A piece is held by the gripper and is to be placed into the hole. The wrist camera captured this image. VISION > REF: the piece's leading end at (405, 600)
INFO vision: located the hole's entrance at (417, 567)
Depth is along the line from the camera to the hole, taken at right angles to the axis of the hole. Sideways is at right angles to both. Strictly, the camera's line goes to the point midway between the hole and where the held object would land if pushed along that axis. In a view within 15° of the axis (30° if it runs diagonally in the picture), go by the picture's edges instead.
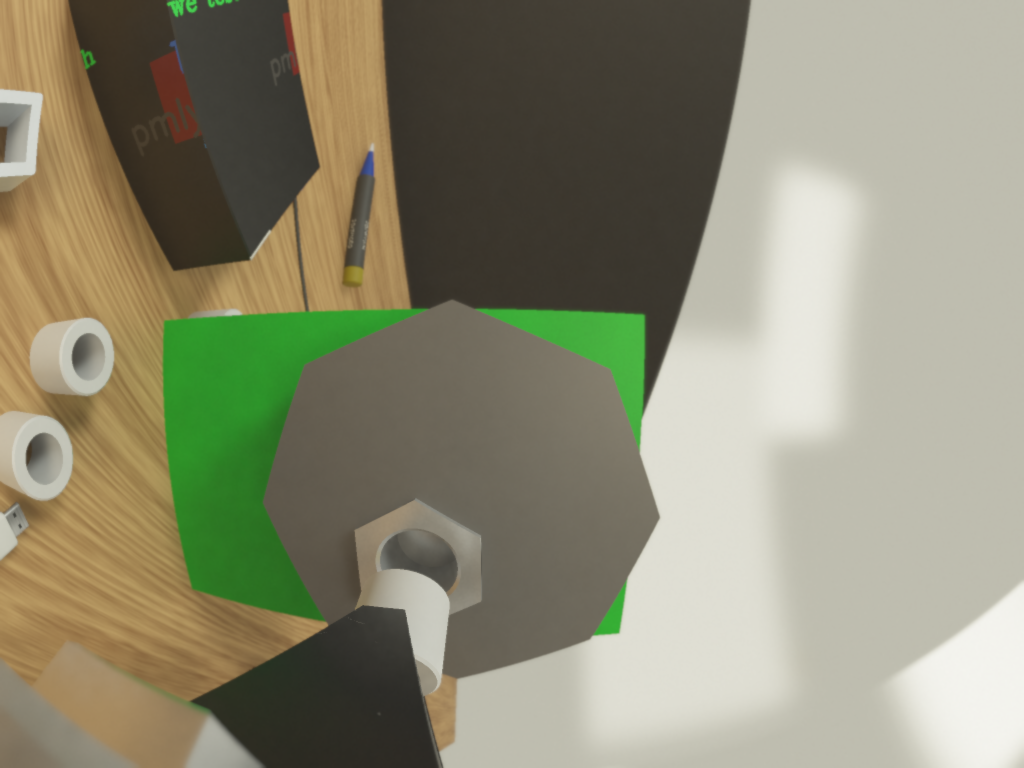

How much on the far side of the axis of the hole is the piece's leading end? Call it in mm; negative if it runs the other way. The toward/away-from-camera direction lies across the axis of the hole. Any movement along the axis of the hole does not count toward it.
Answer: +1
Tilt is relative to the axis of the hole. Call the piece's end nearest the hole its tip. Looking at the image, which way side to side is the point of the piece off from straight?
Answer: Left
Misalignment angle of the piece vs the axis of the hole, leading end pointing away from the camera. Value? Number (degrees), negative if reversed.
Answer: -14
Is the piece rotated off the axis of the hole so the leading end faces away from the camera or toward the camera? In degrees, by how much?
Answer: 14° toward
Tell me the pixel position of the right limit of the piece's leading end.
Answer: (447, 613)
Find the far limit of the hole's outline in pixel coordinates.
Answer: (405, 597)
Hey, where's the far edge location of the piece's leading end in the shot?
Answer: (394, 623)
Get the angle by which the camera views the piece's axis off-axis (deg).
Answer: 49
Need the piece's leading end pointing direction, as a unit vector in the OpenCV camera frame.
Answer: [-0.03, -0.31, 0.95]
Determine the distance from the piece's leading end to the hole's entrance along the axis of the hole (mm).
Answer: 16
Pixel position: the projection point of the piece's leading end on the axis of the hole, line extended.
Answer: (405, 596)
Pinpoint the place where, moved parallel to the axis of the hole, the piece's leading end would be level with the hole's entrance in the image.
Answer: (417, 571)
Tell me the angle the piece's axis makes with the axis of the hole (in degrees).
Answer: 15
